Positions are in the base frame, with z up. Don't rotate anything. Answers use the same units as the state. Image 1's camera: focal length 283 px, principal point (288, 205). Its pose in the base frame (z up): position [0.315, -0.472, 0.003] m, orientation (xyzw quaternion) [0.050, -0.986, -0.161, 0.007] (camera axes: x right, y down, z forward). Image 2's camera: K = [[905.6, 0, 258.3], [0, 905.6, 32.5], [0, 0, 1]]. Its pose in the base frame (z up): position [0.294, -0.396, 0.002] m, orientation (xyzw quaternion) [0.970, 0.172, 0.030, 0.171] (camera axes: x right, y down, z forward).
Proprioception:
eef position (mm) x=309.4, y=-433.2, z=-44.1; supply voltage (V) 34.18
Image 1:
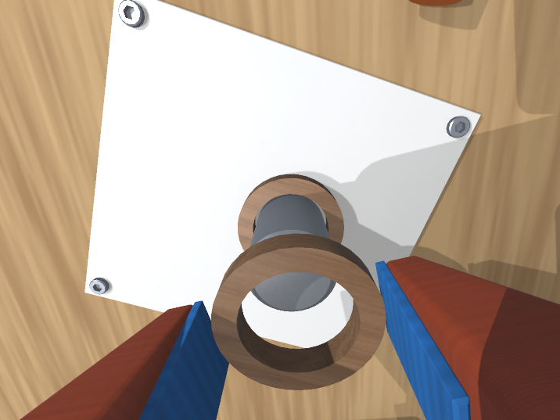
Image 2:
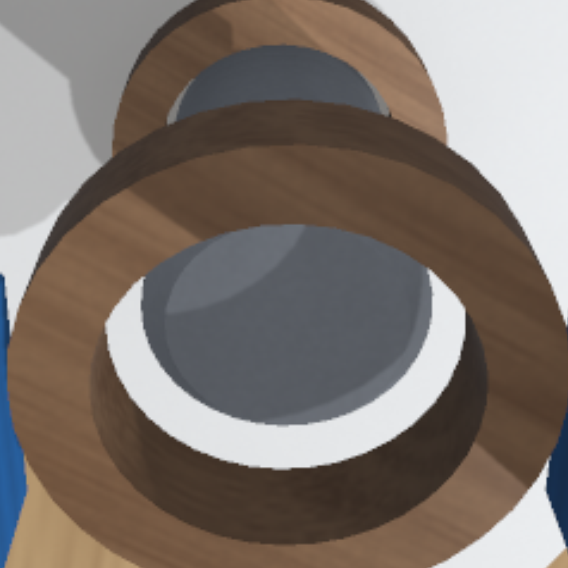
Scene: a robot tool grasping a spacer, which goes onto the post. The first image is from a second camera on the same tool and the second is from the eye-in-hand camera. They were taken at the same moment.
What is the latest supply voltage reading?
34.18 V
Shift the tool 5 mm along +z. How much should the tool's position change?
x=0.0, y=0.0, z=5.0
